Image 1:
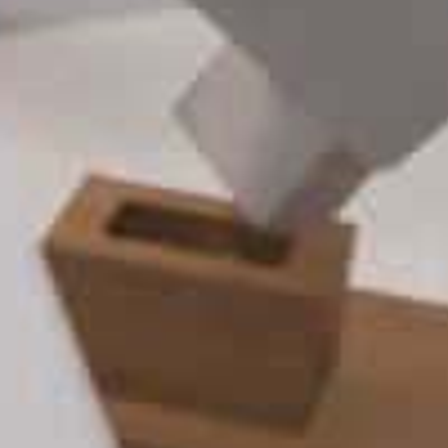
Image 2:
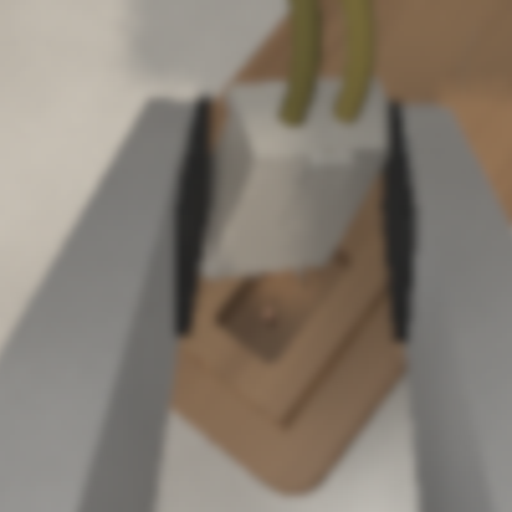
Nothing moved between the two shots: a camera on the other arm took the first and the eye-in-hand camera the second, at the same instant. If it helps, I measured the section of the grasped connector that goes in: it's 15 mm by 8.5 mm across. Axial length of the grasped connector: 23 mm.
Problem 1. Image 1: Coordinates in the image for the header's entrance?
(201, 233)

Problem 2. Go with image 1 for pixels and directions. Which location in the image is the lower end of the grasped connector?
(243, 173)

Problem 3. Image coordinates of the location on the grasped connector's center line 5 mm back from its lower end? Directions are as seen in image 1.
(277, 132)

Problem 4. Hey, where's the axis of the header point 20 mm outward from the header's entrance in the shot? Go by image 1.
(230, 10)

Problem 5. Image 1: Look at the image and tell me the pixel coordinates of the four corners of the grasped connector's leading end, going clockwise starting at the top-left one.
(165, 108), (230, 114), (321, 239), (257, 235)

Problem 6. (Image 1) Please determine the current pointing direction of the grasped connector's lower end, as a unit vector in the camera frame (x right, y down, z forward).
[-0.50, 0.70, 0.52]

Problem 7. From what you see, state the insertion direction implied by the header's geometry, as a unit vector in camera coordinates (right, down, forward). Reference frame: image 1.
[-0.07, 0.92, 0.38]

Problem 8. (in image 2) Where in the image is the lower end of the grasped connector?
(257, 241)

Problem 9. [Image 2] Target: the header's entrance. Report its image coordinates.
(283, 290)

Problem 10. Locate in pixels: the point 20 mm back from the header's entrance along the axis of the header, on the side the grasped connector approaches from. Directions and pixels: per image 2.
(269, 251)

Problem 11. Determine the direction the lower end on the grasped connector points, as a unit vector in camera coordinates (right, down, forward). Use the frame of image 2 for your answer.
[-0.29, 0.61, 0.74]

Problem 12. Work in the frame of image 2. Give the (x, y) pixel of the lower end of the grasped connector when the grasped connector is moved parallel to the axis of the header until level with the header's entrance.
(260, 249)

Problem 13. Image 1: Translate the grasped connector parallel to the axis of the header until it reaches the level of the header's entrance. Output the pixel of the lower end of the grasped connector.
(237, 217)

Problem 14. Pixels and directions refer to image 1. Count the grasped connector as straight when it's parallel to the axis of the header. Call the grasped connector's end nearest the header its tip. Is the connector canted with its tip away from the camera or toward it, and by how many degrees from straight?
Tip away from the camera, 8°

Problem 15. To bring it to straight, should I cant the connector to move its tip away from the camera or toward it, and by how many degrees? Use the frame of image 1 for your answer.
Tip toward the camera, 8°

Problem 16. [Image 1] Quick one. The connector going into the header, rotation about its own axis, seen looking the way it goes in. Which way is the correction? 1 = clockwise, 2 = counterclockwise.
2

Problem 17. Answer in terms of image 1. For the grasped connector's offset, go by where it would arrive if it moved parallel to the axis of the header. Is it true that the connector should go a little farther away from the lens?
No

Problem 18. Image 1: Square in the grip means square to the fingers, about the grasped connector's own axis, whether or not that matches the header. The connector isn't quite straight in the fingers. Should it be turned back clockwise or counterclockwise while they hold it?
It should be turned back clockwise, 20 degrees.

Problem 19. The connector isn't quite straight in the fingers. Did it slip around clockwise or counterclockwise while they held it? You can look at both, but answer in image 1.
It slipped around counterclockwise, 20 degrees.

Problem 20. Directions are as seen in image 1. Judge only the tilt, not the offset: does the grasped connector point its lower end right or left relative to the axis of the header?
left

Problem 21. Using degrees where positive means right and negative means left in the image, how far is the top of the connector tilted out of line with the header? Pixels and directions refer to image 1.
28°
